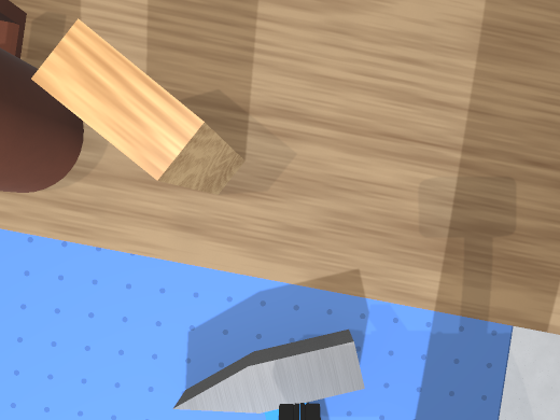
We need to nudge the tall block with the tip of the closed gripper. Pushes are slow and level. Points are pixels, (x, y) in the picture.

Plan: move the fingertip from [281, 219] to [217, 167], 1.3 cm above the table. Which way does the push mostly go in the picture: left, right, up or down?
left

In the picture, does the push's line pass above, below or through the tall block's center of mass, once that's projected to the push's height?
Through it

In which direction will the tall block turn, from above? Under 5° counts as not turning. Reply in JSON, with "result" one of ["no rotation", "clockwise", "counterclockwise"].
{"result": "no rotation"}
